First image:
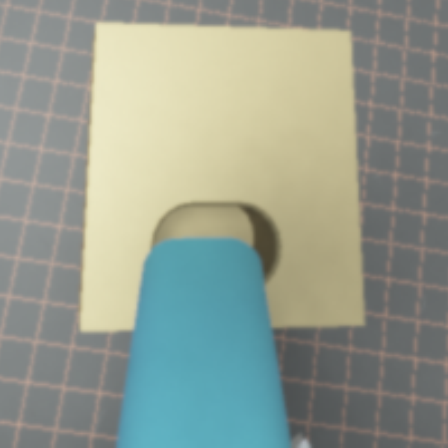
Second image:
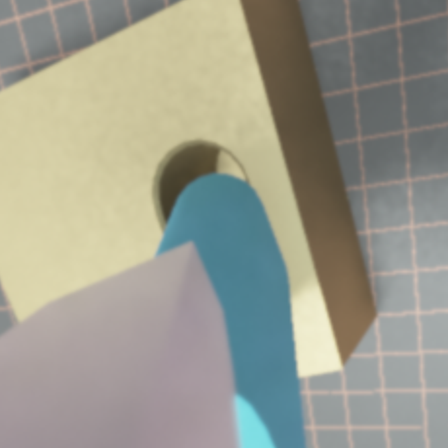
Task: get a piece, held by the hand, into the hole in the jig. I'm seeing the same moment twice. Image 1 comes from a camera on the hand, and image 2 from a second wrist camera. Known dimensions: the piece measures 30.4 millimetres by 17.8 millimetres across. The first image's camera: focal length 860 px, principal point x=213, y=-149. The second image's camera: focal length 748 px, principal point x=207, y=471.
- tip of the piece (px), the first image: x=202, y=273
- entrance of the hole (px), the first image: x=216, y=247
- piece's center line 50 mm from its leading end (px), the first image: x=203, y=391
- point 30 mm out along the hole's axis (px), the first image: x=237, y=259
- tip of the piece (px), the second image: x=232, y=252
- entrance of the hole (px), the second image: x=211, y=230
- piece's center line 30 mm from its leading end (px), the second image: x=226, y=305
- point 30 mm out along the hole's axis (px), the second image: x=143, y=270
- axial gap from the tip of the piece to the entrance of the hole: 6 mm
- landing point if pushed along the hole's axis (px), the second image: x=242, y=245
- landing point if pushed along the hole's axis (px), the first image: x=198, y=271
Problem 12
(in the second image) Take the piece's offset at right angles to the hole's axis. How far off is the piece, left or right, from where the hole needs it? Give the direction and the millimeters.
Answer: 7 mm right
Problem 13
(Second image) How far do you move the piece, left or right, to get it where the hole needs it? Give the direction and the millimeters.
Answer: 7 mm left
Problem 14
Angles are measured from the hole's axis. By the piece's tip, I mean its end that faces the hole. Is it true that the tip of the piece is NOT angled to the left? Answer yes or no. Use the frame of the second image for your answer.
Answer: no
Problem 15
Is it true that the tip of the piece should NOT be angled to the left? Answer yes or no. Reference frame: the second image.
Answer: yes
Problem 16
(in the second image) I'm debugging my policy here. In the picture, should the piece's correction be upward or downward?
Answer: Upward
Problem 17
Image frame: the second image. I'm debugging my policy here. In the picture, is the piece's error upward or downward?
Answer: Downward
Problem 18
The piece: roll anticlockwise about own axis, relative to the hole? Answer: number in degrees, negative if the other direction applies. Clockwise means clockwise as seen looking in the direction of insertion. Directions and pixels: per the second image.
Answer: 3
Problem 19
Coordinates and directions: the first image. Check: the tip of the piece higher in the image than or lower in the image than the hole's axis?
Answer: lower
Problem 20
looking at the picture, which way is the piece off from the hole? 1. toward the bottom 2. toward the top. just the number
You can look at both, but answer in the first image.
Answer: 1
